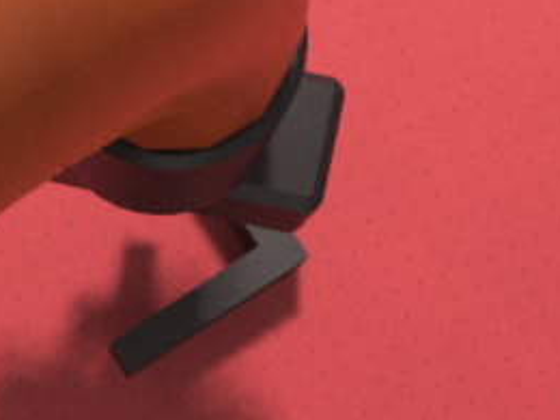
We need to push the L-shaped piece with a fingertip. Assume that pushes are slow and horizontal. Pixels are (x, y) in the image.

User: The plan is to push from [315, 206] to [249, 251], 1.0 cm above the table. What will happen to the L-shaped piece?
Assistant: It slides along with almost no turn.
